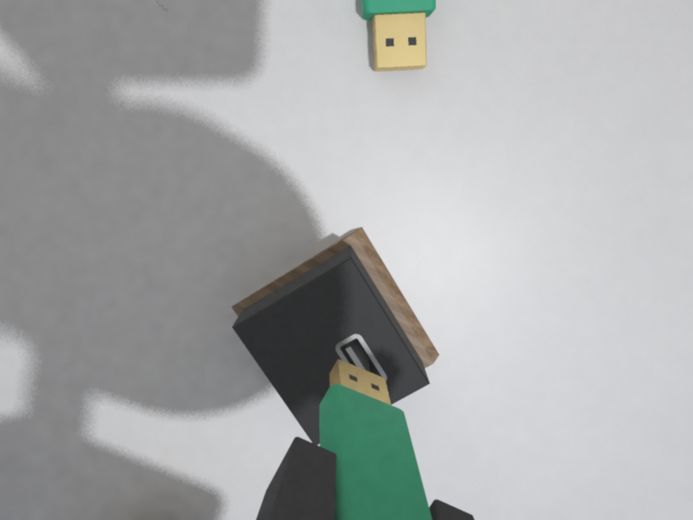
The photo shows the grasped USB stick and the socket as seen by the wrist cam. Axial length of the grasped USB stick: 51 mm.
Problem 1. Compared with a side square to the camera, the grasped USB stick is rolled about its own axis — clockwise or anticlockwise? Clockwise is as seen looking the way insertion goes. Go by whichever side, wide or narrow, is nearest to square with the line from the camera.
clockwise
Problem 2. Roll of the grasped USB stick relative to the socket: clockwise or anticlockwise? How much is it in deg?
32 deg anticlockwise
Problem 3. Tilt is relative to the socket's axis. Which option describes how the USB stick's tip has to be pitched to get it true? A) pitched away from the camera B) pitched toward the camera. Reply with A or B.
A
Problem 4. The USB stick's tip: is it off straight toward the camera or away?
Toward, by 7°.
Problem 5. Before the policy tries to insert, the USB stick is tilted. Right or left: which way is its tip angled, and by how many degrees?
Left, 3 degrees
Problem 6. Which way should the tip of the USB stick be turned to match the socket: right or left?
Right
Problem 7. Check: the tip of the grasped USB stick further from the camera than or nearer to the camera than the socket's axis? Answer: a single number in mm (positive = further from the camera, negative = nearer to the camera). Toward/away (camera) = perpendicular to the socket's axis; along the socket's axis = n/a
-1.2
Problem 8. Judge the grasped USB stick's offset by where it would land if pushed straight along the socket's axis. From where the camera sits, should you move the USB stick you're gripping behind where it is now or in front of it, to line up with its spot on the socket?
Behind
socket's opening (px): (361, 363)
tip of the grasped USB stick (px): (357, 376)
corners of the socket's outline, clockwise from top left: (339, 347), (356, 337), (383, 378), (365, 388)
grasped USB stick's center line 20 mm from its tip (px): (365, 435)
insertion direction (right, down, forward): [0.00, -0.23, 0.97]
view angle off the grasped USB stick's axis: 33 deg
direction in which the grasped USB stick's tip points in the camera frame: [-0.06, -0.34, 0.94]
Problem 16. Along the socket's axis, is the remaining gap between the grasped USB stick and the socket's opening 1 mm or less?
no
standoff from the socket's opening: 9.3 mm
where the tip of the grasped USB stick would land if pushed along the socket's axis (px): (356, 358)
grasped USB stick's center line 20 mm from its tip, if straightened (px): (359, 424)
